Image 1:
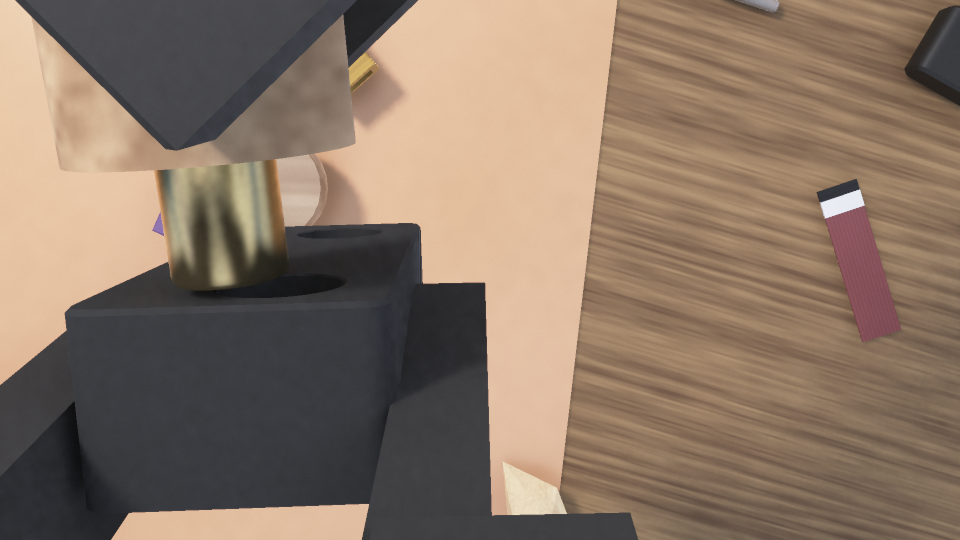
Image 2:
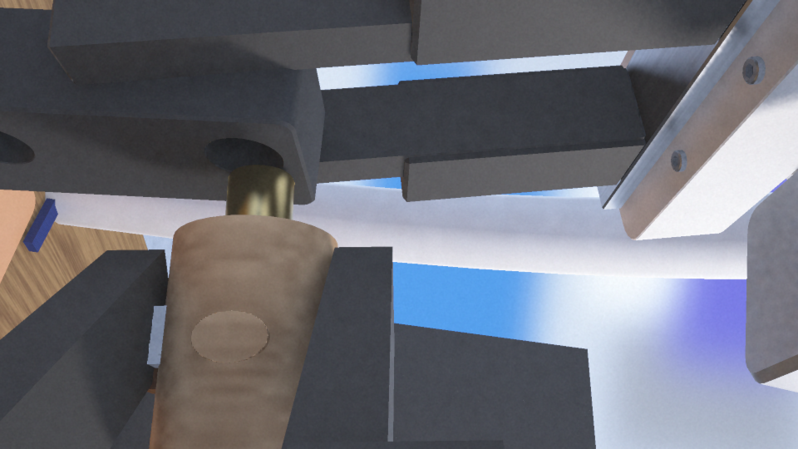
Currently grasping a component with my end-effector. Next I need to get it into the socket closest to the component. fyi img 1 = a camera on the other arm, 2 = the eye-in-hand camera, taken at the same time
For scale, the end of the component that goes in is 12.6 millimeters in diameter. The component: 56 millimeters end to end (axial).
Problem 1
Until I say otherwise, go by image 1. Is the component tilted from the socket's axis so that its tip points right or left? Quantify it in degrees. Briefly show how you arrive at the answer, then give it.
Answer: Tip at (232, 275)
10 mm back along its center line: (219, 186)
If it were straight, that would be at (225, 185)
The difference has a component of 5.4 px left
At about 9.63 px/mm, that's 5.4 / 9.63 = 0.6 mm
Its tail end leans asin(0.6 / 10) = 3° that way, so its tip points right
Answer: 3° right

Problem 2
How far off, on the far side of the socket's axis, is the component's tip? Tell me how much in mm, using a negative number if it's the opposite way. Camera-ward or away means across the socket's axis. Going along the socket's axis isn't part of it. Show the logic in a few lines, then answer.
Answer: Image 1: tip at (232, 275), socket at (281, 284)
Image 2: tip at (261, 178), socket at (244, 158)
Let g be the gap along the axis, d the offset away from image 1's camera, and s the offset to the right in image 1
s ≈ -5.3 mm
In image 1 it looks 1.4 mm out along the axis: 0.98 g + 0.18 d = 1.4
In image 2 it looks 3.9 mm across the axis (right is positive): -0.86 d - 0.51 s = 3.9
Solving: g = 1.7 mm, d = -1.4 mm
Answer: -1.4

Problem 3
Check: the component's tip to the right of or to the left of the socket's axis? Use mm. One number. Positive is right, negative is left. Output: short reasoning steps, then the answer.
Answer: Tip at (232, 275), socket at (281, 284)
Gap along the axis ≈ 1.7 mm
Pushed straight in, it lands at (233, 290)
Its miss has a component of 48.6 px left
Scale that way ≈ 9.16 px/mm
Offset = 48.6 / 9.16 = 5.3 mm
Answer: -5.3

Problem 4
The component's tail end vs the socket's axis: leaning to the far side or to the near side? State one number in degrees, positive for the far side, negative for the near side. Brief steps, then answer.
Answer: If it were straight, the component would be seen about 81° from end-on
It's seen about 78° from end-on
Its tail end leans 81 - 78 = 3° to the near side, so its tip points to the far side
Answer: -3
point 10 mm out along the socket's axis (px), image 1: (275, 197)
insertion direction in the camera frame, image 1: [0.03, 0.99, 0.17]
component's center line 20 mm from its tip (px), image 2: (255, 277)
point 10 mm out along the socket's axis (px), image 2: (236, 206)
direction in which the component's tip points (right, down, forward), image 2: [-0.01, -0.93, 0.36]
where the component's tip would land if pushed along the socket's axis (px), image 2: (263, 170)

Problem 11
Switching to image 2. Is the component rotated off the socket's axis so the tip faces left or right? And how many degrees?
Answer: 4° left
